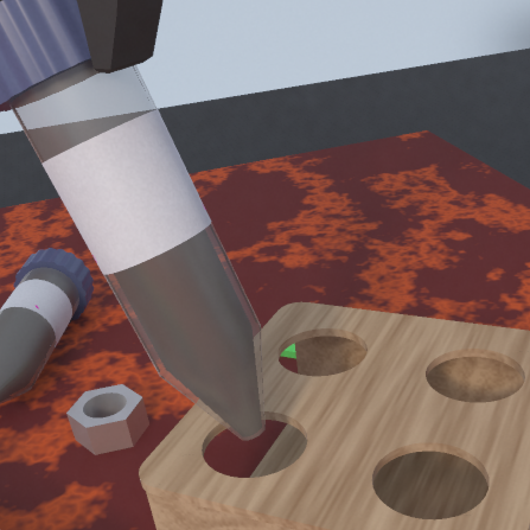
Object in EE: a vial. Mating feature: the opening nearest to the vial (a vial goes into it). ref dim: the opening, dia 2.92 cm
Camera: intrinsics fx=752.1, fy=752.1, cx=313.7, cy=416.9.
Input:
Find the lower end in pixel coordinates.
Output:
(253, 433)
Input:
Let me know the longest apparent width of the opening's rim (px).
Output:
106 px
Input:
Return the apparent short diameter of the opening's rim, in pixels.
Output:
65 px
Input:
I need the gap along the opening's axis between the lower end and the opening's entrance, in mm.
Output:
7 mm
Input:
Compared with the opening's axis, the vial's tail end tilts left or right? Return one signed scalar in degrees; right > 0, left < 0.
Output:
-17
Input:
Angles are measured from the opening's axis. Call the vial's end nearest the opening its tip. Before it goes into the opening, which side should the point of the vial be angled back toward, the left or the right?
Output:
It should be angled back toward the left.
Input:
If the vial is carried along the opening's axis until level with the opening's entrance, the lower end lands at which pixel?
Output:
(256, 453)
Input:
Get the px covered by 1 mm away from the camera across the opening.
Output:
2.2
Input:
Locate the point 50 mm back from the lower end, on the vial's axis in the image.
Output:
(163, 260)
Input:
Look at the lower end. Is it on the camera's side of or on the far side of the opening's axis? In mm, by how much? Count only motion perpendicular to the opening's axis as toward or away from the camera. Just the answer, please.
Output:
Camera's side, 5 mm
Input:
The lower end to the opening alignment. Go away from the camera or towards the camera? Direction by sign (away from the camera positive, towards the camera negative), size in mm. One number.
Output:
5
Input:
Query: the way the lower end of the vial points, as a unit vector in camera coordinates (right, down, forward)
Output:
[0.39, 0.83, 0.39]
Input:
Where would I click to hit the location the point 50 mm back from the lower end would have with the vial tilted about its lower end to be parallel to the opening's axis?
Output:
(225, 257)
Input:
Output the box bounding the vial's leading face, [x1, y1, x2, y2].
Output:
[241, 425, 265, 440]
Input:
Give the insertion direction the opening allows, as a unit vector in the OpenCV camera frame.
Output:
[0.08, 0.80, 0.59]
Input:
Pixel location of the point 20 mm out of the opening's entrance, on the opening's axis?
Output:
(245, 382)
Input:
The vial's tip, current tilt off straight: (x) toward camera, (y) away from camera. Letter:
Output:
x
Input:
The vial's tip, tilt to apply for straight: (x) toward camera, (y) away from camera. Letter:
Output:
y
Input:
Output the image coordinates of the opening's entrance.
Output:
(254, 442)
